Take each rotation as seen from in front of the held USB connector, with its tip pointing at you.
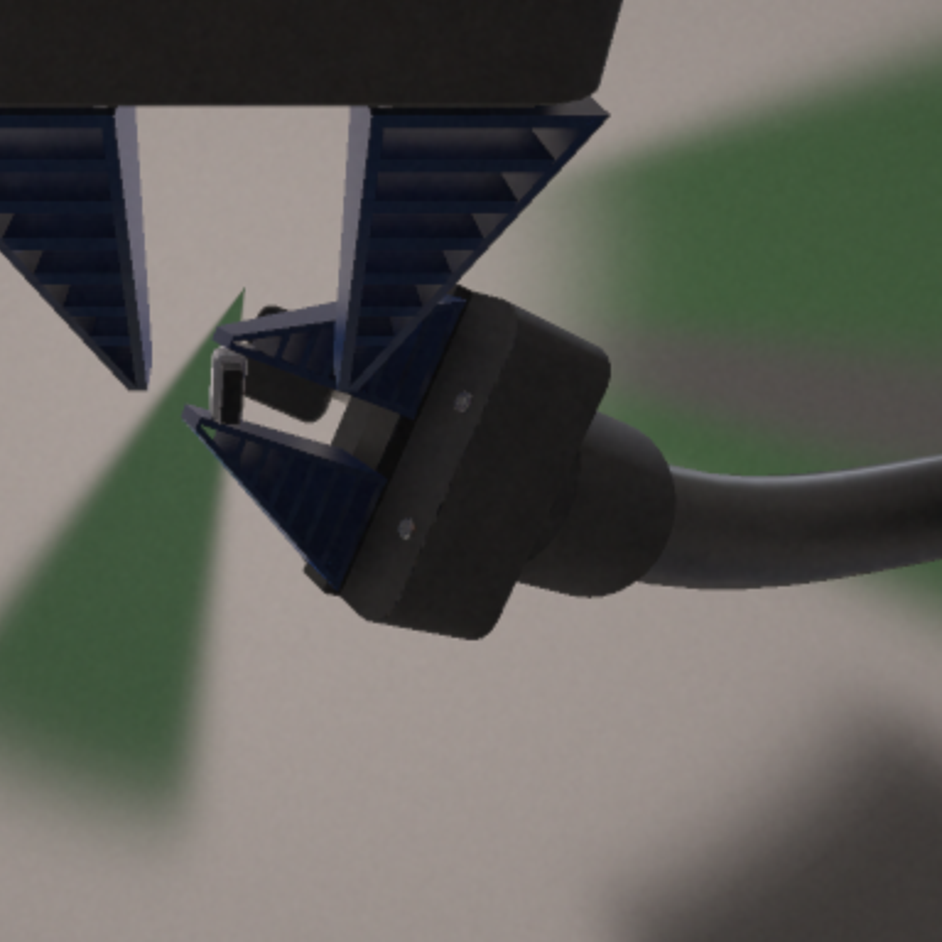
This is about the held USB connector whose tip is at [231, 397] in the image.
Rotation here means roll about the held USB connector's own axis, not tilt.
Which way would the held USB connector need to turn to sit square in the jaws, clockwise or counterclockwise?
Clockwise

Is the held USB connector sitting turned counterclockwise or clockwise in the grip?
Counterclockwise
